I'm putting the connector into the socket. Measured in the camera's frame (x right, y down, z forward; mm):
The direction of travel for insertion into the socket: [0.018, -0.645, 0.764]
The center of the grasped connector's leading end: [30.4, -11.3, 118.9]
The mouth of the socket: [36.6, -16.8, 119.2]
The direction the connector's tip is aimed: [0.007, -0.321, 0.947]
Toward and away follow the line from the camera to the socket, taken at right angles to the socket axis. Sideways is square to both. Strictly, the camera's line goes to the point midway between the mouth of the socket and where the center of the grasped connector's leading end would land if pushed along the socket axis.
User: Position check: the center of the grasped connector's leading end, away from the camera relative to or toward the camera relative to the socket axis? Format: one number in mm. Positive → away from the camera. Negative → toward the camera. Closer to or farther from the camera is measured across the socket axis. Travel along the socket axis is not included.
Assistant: 0.9
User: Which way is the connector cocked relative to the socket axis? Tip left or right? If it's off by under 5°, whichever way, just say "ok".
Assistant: left
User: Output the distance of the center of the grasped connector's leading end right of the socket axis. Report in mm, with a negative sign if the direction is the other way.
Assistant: -7.2
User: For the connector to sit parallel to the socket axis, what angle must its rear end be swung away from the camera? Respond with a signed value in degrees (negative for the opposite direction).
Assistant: 19
